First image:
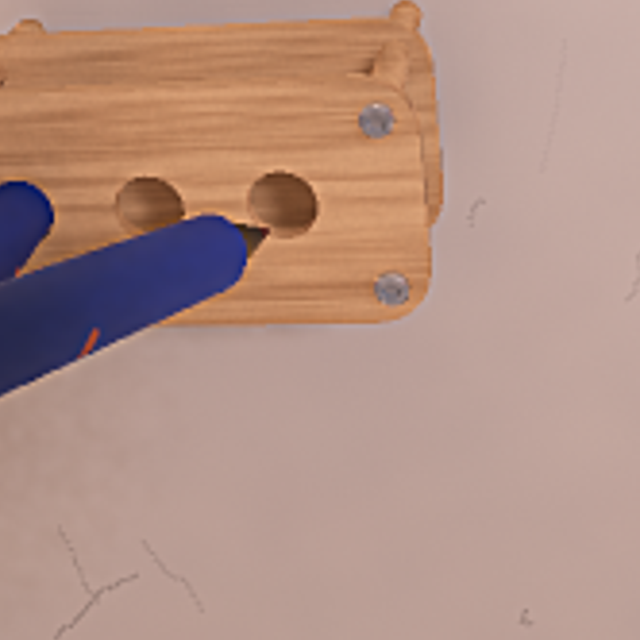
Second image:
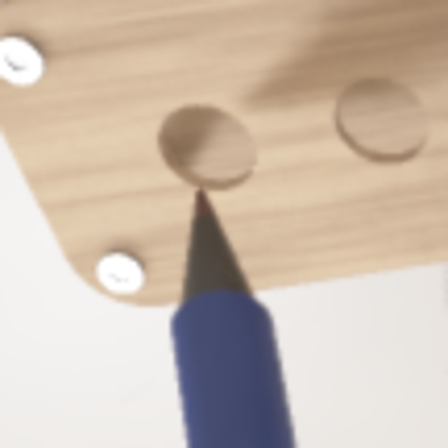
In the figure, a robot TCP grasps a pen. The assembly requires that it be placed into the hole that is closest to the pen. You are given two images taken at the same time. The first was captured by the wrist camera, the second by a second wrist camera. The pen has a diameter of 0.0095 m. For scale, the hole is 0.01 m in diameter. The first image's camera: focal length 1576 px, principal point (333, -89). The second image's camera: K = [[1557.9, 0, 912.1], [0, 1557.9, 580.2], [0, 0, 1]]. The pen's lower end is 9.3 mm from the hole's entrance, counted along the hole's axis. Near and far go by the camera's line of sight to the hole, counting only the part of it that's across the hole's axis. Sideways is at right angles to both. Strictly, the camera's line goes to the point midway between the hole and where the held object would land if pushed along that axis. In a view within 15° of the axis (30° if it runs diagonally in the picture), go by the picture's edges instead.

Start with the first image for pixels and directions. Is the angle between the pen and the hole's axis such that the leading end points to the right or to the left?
right

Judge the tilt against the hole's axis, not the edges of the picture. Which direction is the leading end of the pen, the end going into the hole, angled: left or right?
right

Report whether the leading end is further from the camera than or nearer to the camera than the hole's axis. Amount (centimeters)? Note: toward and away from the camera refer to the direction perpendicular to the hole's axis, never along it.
0.04 cm nearer

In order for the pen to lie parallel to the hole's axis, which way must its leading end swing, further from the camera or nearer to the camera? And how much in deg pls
13° nearer

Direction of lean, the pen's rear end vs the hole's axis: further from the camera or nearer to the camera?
nearer
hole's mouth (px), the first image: (282, 205)
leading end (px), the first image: (265, 231)
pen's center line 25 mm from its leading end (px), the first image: (190, 261)
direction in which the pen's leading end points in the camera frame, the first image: [0.31, 0.05, 0.95]
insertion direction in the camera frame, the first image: [0.13, -0.25, 0.96]
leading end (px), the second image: (200, 192)
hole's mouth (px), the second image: (208, 148)
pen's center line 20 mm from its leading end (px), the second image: (223, 332)
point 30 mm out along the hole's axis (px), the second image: (152, 288)
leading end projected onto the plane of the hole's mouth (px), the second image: (215, 153)
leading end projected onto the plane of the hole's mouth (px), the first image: (277, 201)

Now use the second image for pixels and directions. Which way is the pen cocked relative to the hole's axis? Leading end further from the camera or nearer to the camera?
nearer
